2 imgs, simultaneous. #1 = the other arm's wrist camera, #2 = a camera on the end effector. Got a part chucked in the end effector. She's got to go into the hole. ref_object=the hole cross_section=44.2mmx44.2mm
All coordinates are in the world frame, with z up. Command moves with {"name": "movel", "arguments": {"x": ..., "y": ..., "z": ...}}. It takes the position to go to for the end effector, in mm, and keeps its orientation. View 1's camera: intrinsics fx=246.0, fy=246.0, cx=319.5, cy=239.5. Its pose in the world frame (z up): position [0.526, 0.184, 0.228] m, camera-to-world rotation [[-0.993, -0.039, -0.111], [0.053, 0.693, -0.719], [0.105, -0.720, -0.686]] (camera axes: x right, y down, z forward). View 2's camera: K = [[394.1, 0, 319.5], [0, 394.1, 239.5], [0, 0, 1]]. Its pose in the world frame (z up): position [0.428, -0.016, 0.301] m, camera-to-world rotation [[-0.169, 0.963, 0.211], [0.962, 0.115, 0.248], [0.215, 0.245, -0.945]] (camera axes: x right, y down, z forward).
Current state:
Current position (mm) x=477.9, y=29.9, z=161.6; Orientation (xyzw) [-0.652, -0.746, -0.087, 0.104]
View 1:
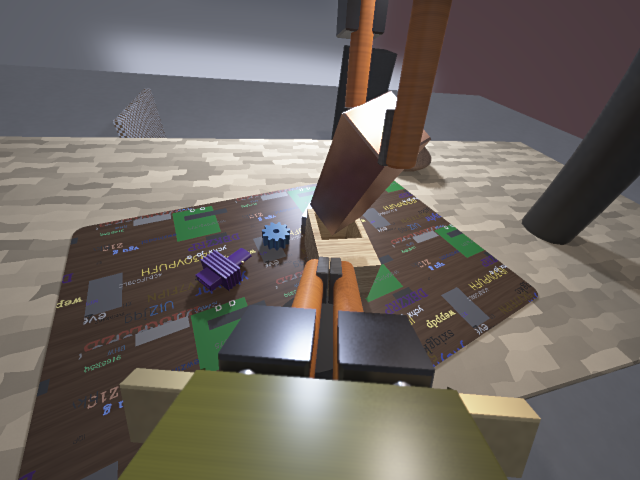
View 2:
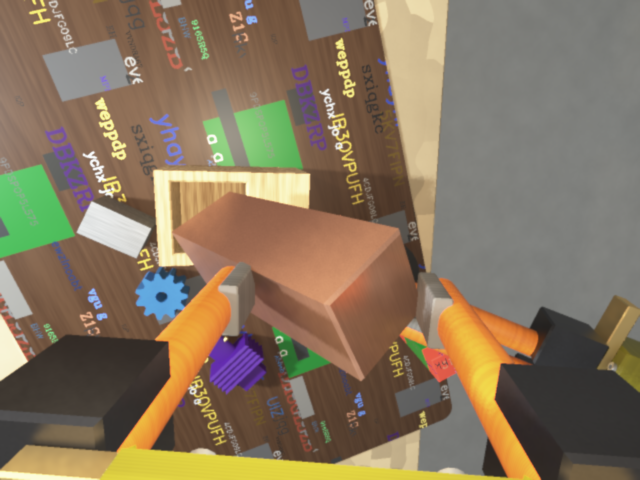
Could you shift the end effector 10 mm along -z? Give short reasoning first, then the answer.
Now at x=477.9, y=29.9, z=161.6
Move by x=0.0, y=0.0, z=-10.0
x: 477.9 + 0.0 = 477.9
y: 29.9 + 0.0 = 29.9
z: 161.6 - 10.0 = 151.6
So: {"name": "movel", "arguments": {"x": 477.9, "y": 29.9, "z": 151.6}}
